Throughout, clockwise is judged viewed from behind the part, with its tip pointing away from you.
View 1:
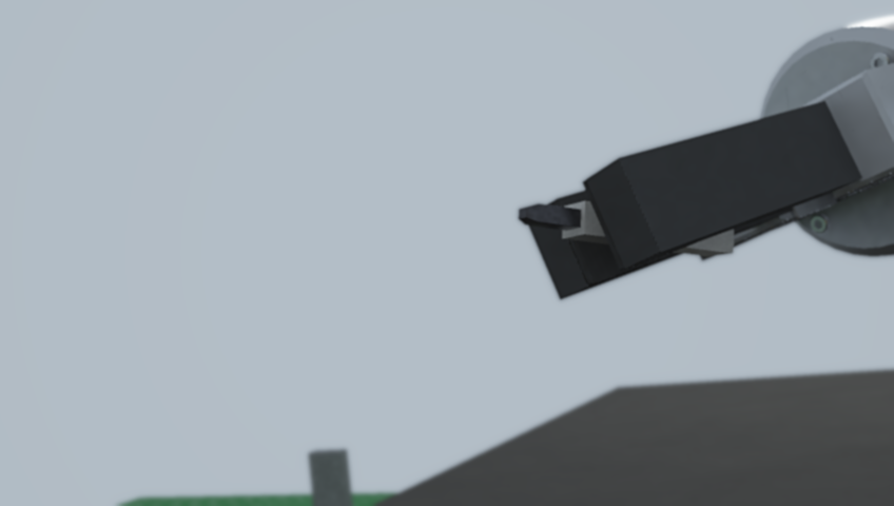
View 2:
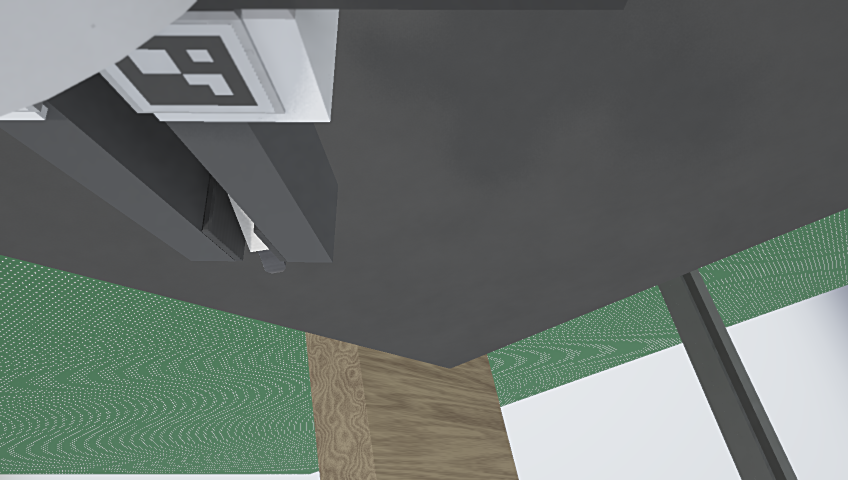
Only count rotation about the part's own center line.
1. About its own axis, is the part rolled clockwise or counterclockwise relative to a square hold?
Counterclockwise
